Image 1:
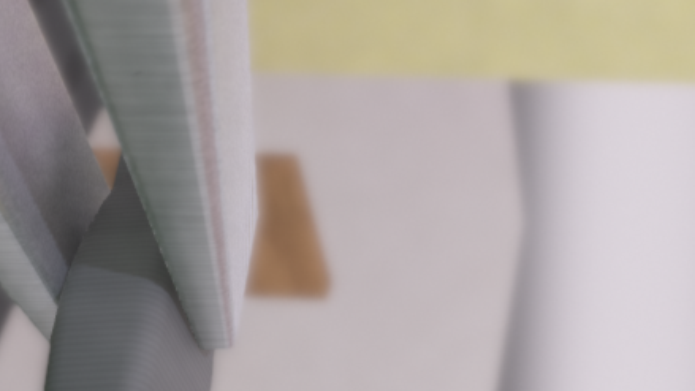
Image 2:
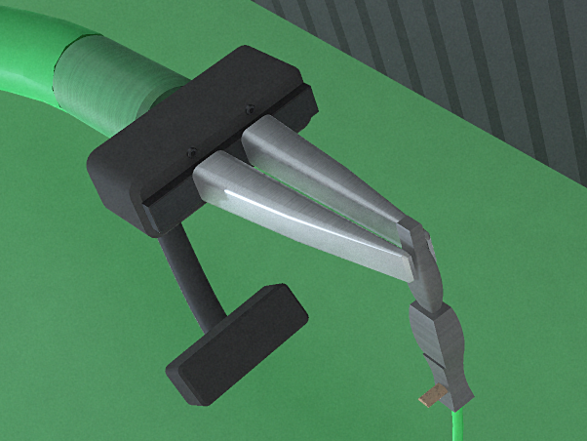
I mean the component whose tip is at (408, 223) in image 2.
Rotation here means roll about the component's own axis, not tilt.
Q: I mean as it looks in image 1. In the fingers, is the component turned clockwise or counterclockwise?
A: Counterclockwise

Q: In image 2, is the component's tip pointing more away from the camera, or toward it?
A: Toward

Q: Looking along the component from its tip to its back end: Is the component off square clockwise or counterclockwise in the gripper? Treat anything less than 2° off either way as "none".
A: Clockwise
